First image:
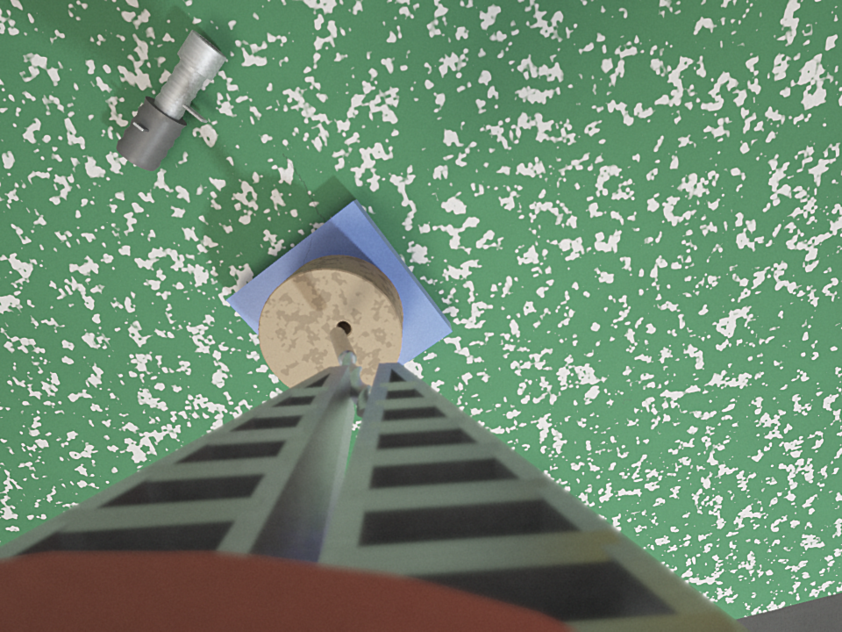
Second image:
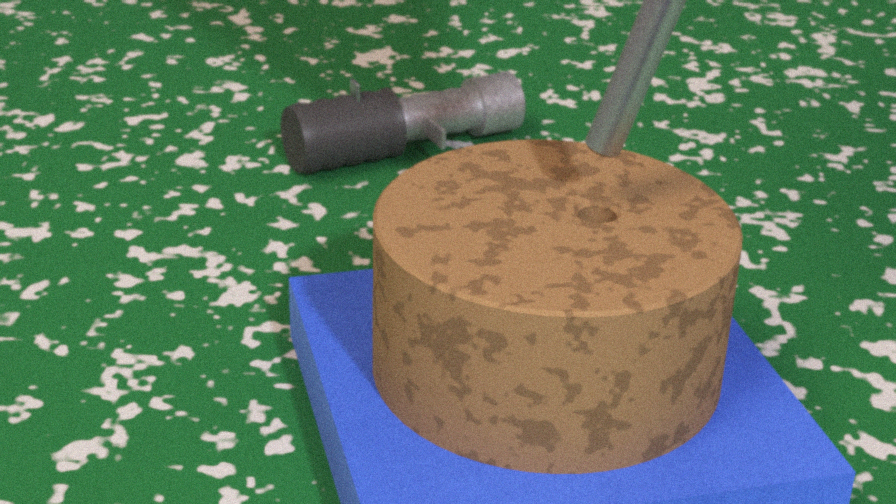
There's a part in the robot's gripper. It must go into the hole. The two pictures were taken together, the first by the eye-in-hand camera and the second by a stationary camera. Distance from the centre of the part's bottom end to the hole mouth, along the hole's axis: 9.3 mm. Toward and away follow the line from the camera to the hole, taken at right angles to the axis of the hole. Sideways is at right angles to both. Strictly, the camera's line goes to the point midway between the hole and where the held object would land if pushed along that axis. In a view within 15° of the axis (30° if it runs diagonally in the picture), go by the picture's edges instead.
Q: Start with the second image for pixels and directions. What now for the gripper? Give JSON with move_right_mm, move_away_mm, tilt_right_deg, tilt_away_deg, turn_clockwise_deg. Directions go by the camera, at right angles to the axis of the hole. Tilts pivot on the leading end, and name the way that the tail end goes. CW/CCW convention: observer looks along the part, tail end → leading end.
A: {"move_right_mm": 0.3, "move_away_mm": -1.5, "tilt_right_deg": -17, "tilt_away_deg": -2, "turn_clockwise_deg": 0}
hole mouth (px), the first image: (343, 328)
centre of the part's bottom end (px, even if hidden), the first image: (337, 334)
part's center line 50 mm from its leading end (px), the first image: (358, 386)
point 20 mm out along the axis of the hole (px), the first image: (333, 350)
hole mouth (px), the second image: (597, 211)
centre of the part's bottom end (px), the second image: (601, 150)
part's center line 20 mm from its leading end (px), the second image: (653, 25)
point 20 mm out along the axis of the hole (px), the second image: (608, 85)
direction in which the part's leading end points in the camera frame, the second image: [-0.32, 0.83, 0.47]
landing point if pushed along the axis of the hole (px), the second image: (596, 206)
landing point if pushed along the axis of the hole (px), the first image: (341, 325)
